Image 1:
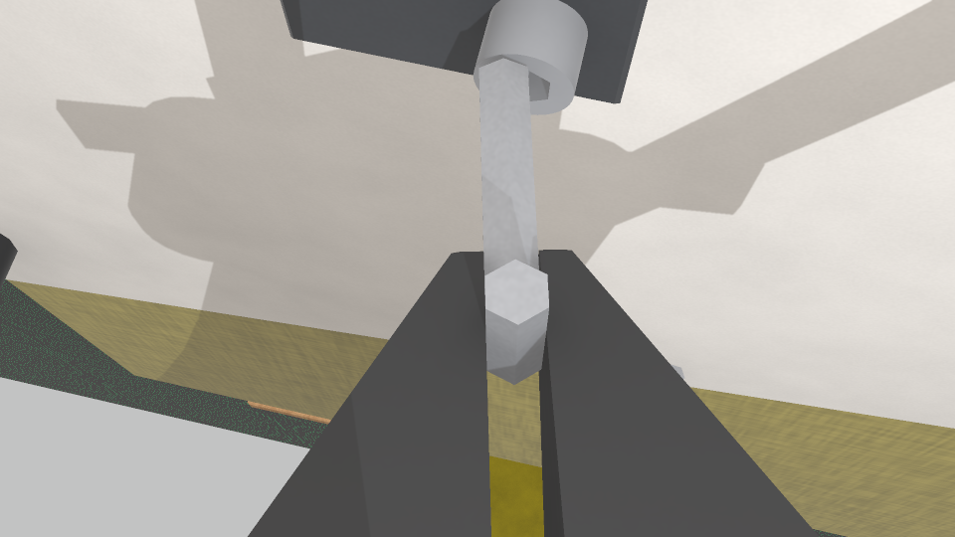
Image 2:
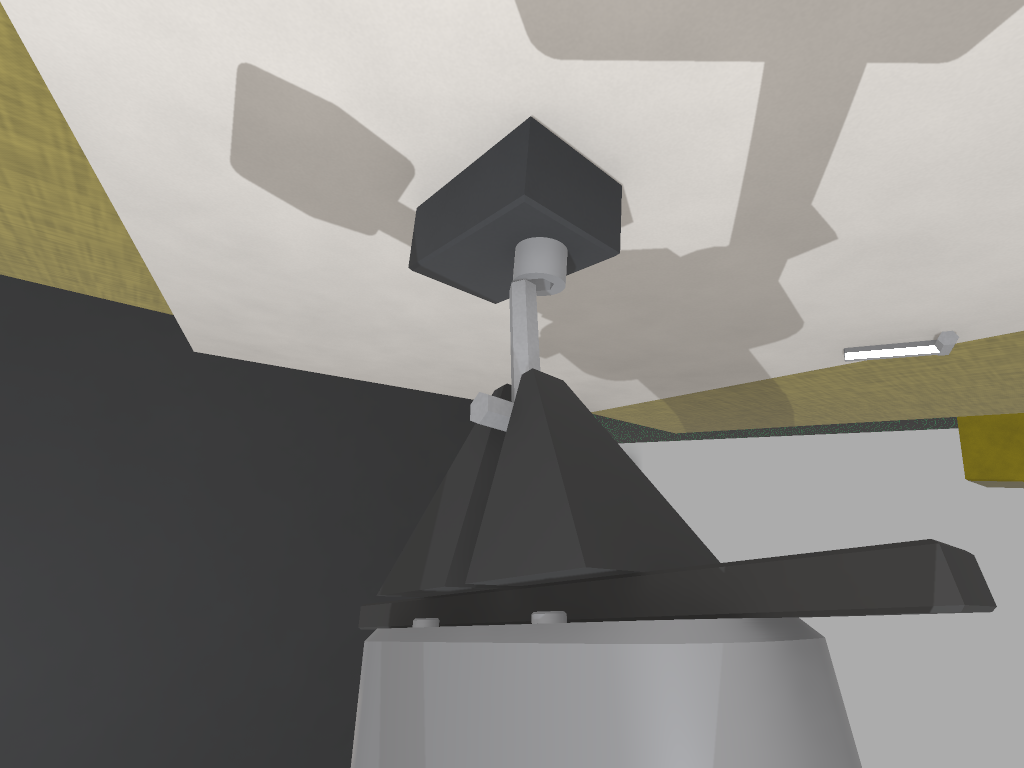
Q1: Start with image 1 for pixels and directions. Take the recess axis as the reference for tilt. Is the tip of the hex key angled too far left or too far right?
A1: Too far left
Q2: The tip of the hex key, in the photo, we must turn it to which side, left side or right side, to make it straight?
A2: right
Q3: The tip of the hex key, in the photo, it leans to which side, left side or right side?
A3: left
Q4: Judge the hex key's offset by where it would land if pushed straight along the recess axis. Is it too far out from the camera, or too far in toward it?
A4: Too far in toward the camera, 3.0 mm.
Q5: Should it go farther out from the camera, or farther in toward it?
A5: Farther out from the camera, 3.0 mm.
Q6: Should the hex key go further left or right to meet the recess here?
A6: right
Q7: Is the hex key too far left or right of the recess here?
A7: left
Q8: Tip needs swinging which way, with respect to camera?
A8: Toward the camera.
